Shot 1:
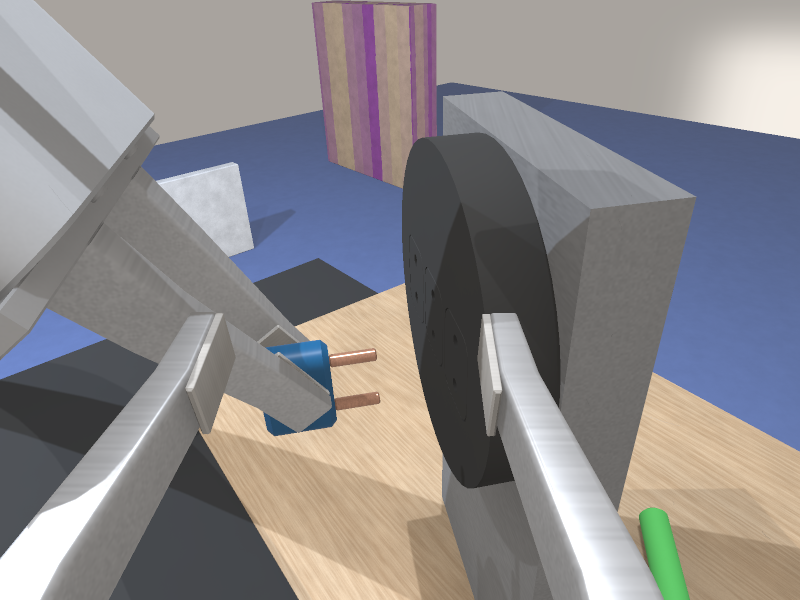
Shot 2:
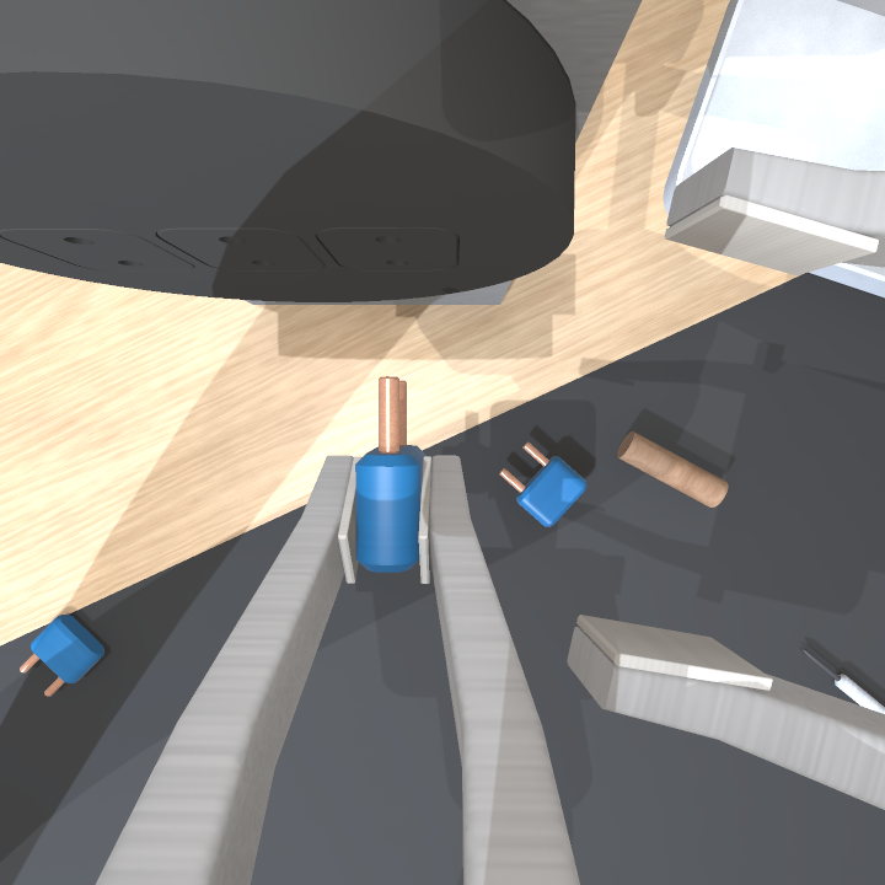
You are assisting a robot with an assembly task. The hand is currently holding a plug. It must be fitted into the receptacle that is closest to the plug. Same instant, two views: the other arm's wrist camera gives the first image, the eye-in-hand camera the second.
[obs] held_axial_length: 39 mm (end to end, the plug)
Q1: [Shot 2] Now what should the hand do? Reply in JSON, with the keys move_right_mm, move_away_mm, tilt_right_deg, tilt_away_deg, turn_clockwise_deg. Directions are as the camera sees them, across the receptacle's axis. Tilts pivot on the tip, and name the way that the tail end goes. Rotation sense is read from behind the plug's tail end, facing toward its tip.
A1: {"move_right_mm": 0.0, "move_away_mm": 0.0, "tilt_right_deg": 0, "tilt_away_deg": 0, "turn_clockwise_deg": 0}

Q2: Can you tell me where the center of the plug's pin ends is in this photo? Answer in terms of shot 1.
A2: [377, 376]

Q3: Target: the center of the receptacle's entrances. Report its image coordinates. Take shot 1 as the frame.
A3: [455, 364]

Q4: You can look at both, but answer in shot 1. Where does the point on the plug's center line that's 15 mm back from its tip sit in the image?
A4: [334, 383]

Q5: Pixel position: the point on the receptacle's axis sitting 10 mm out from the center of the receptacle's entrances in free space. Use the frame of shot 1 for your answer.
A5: [427, 368]

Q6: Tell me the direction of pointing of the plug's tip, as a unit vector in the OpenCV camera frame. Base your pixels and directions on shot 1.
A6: [0.98, -0.13, 0.14]

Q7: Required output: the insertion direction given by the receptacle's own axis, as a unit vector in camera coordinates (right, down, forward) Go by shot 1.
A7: [0.98, -0.13, 0.14]

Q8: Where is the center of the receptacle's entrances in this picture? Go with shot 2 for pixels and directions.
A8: [393, 252]

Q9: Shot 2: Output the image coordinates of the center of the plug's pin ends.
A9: [393, 378]

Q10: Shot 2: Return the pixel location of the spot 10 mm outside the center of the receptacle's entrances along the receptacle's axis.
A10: [393, 298]

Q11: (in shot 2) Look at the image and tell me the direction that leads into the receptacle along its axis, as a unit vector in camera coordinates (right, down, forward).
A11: [0.00, -1.00, -0.07]

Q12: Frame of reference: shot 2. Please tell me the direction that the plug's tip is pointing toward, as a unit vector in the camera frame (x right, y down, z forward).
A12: [0.00, -1.00, -0.07]

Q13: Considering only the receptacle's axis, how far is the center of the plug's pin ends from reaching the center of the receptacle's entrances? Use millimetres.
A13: 27.5 mm

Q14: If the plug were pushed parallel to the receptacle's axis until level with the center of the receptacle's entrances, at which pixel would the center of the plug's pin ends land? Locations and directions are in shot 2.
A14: [393, 252]

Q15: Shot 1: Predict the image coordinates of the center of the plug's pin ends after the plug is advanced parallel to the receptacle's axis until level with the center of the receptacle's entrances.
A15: [455, 364]
